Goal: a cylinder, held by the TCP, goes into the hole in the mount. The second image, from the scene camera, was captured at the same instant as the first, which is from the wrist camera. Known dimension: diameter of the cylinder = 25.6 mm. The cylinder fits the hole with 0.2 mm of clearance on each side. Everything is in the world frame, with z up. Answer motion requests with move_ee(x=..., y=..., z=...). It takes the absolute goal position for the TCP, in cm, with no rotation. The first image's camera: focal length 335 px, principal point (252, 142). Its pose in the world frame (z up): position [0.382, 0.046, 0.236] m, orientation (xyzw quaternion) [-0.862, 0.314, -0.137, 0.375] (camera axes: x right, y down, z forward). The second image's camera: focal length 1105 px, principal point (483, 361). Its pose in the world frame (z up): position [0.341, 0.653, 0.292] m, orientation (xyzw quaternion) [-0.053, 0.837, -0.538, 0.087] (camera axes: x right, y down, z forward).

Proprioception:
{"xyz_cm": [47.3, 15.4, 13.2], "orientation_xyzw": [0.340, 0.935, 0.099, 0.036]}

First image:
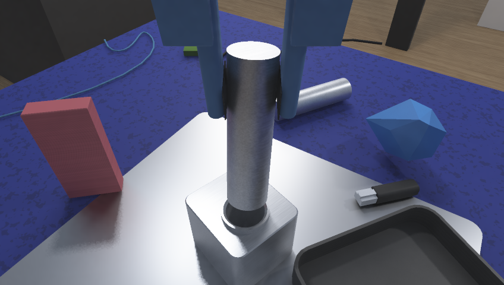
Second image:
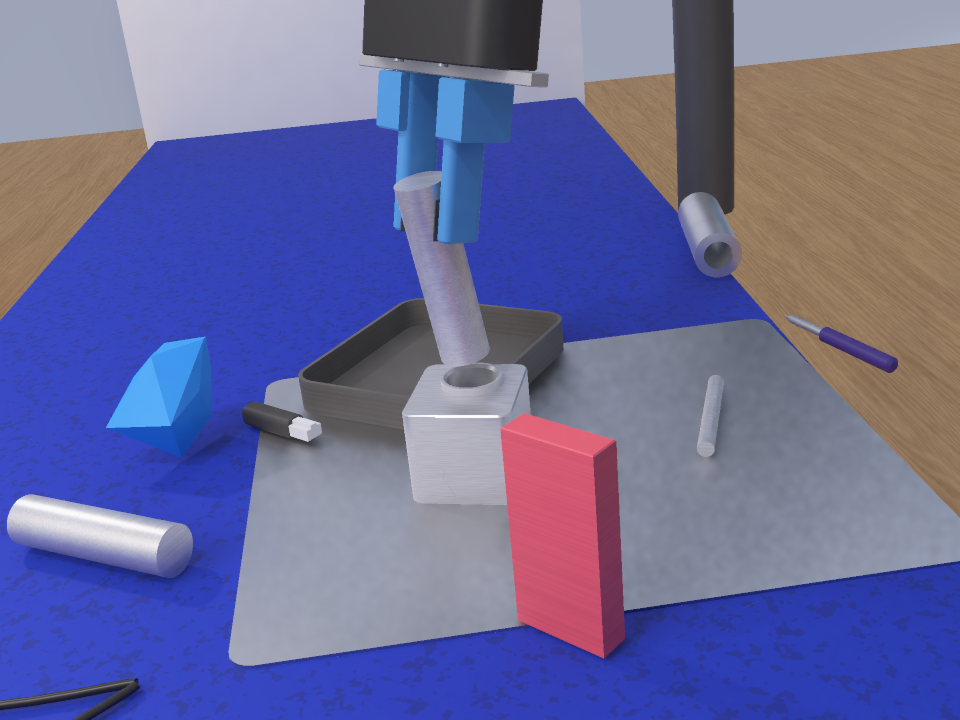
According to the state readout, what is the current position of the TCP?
[47.3, 15.4, 13.2]
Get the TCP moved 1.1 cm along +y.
move_ee(x=47.3, y=16.5, z=13.2)
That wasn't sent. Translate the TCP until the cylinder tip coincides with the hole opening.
move_ee(x=47.1, y=15.4, z=12.0)
